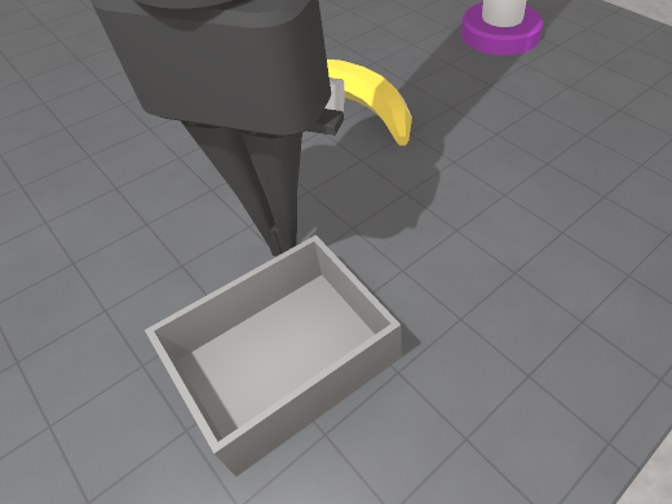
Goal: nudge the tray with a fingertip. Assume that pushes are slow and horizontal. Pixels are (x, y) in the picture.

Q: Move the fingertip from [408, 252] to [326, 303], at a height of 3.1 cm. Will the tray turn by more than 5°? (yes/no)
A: no
